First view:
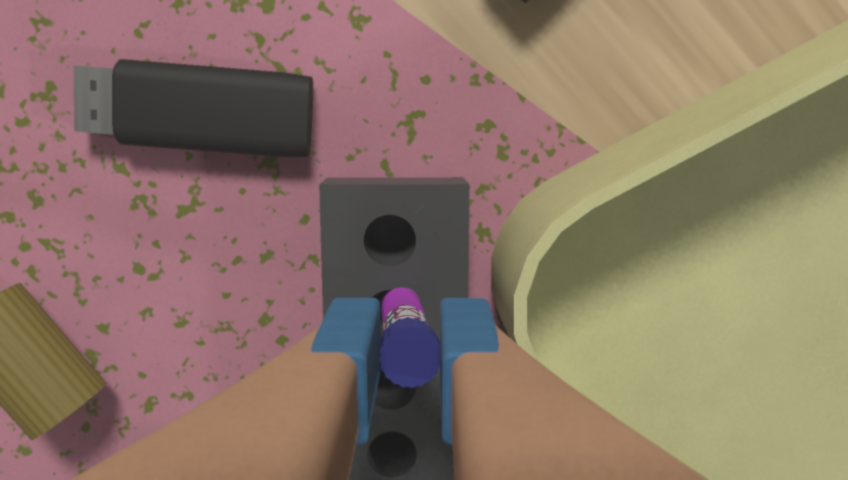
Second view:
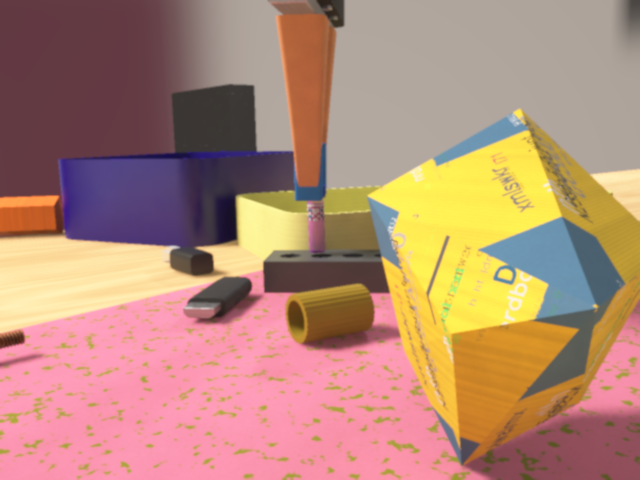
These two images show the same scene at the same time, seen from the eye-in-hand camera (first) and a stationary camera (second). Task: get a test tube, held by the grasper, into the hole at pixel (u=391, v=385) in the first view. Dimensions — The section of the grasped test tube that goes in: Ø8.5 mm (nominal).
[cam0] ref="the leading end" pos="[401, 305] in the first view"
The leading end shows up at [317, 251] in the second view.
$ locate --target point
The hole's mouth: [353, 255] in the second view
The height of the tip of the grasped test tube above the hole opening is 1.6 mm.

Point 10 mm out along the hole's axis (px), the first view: [390, 404]
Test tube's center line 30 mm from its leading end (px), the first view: [409, 348]
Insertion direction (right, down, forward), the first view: [-0.04, -0.19, 0.98]
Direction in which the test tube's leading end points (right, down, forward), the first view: [-0.09, -0.17, 0.98]
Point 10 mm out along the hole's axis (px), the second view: [352, 236]
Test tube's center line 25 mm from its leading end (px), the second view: [315, 204]
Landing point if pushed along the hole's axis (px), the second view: [317, 254]
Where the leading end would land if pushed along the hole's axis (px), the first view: [401, 303]

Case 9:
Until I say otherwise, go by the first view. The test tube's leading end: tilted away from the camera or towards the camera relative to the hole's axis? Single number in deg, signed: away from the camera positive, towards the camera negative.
1

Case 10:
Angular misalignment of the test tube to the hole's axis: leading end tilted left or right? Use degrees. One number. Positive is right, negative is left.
-3

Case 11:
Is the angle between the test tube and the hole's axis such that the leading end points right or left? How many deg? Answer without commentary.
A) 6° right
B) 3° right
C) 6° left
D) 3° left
D

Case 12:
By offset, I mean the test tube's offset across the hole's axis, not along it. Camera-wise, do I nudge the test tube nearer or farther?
farther

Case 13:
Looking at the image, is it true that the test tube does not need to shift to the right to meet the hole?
Yes

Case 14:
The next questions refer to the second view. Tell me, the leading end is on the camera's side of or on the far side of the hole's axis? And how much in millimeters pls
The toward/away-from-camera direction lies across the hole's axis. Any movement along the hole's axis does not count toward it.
Far side, 4 mm

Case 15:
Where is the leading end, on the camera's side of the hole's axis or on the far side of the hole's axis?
Far side
